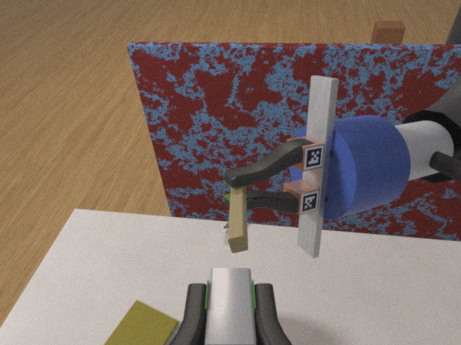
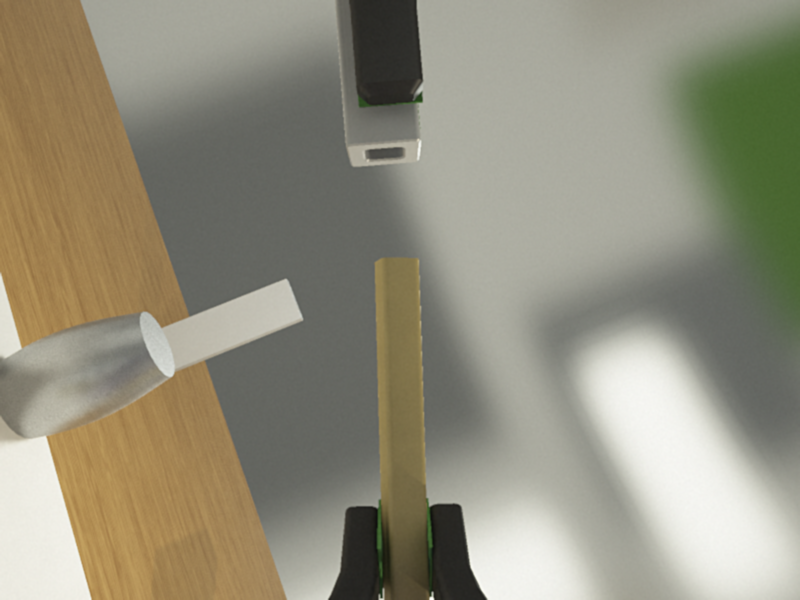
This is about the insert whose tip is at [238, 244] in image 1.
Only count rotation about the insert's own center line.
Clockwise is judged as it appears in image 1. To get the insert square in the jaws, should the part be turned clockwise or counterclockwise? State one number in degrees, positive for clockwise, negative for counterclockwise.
16
